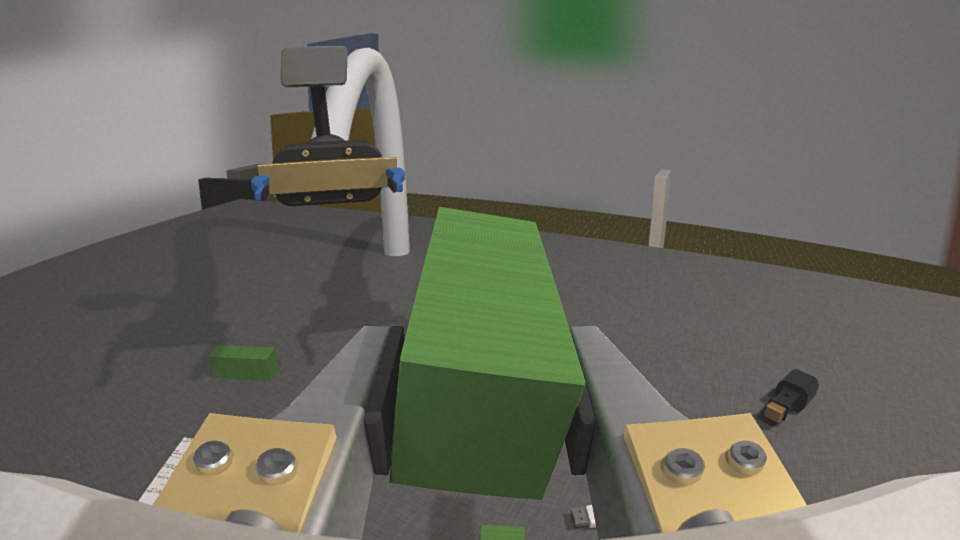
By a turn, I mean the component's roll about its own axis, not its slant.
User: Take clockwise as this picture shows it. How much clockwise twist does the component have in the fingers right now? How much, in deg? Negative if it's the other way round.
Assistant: 10
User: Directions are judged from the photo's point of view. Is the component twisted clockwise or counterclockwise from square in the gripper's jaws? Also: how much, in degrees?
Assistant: clockwise, 10 degrees
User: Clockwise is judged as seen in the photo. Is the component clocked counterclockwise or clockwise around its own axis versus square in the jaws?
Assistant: clockwise
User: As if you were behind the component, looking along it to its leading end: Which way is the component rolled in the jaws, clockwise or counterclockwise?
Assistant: clockwise
